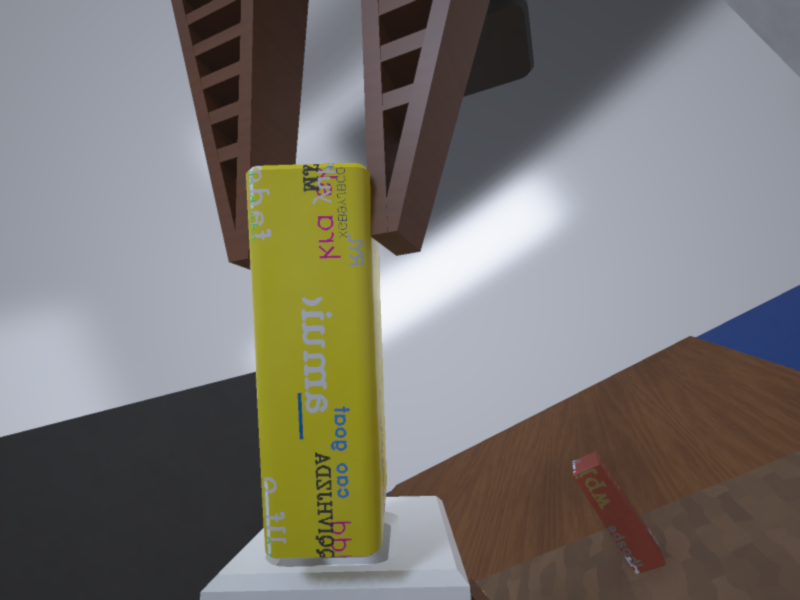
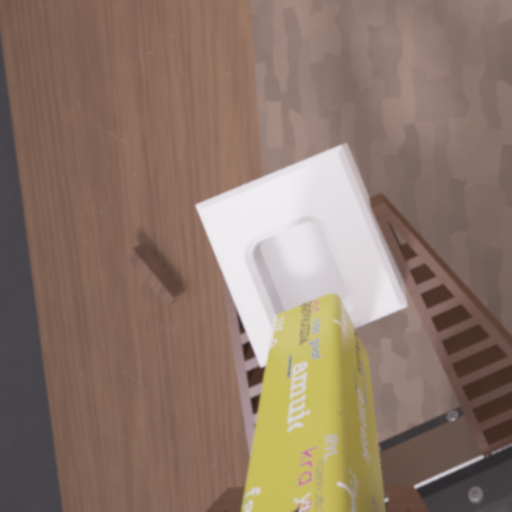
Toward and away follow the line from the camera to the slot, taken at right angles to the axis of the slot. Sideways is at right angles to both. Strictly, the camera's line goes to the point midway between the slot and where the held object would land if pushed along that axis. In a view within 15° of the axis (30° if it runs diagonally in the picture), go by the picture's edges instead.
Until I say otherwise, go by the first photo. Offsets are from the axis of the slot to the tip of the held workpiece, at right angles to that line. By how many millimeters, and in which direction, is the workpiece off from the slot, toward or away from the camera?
16 mm toward the camera

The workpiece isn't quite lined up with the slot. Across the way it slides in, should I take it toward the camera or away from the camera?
away

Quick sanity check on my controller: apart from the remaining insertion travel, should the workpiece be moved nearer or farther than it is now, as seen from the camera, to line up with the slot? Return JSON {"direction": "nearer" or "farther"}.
{"direction": "farther"}

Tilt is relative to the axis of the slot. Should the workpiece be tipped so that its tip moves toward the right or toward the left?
Its tip should move toward the left.

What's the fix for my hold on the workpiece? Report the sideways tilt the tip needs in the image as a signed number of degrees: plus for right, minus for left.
-3°

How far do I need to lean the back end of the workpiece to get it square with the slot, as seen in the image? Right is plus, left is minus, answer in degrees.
3°

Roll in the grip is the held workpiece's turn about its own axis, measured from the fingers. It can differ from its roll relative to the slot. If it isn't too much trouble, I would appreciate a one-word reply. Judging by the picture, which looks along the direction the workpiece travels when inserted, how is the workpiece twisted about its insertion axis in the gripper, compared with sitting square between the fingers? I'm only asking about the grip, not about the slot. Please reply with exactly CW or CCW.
CCW

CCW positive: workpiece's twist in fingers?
+21°

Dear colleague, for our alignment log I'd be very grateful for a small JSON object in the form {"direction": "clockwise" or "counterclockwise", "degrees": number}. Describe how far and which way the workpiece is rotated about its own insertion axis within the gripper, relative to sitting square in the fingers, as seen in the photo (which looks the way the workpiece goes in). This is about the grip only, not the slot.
{"direction": "counterclockwise", "degrees": 21}

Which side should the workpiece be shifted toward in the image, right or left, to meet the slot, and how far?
Right, 1 mm

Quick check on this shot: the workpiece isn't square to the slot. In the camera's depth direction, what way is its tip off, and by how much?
Away from the camera, 15°

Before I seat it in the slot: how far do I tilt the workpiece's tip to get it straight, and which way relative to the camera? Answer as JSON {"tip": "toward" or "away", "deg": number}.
{"tip": "toward", "deg": 15}
